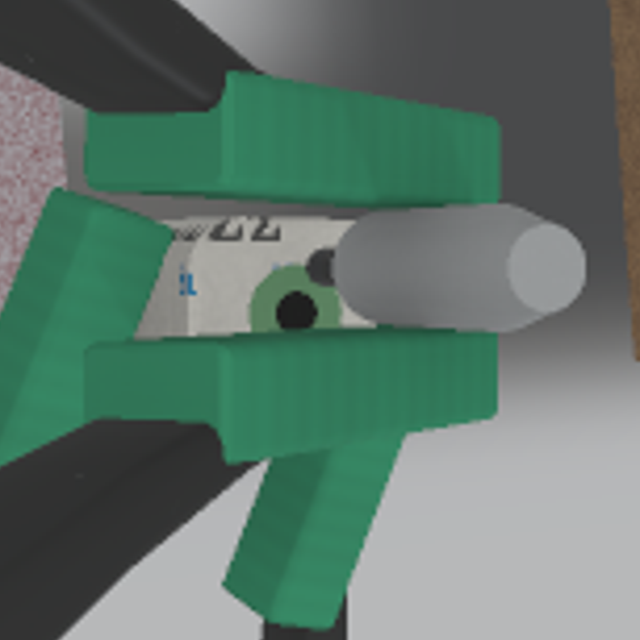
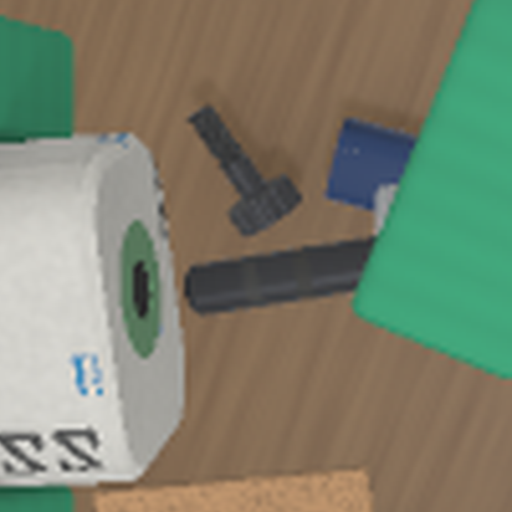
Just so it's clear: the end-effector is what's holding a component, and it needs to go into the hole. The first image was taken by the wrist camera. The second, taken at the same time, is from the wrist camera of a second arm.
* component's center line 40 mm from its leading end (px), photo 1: (545, 268)

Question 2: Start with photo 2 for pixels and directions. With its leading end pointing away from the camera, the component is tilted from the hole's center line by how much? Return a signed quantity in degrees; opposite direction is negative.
1
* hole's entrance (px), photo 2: (140, 289)
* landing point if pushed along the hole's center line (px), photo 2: (160, 293)
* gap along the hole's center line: 2 mm
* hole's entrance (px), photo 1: (296, 313)
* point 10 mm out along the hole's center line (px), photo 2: (292, 280)
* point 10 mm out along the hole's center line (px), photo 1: (352, 315)
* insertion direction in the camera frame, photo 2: [-0.99, 0.05, 0.10]
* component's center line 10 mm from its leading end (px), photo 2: (334, 268)
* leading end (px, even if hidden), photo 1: (322, 267)
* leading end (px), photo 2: (189, 291)

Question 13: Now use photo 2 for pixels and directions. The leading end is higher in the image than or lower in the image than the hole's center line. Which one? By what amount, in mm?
0 mm

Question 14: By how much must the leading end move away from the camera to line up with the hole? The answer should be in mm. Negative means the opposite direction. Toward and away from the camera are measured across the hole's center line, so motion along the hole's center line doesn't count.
-4

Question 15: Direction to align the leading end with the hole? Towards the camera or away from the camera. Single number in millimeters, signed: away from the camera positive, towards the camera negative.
-4
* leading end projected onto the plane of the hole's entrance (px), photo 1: (311, 267)

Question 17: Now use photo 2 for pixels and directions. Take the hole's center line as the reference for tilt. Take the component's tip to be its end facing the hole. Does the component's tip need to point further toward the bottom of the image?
No

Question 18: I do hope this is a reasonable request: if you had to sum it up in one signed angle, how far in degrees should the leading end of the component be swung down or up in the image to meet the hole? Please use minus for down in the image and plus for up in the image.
+6°
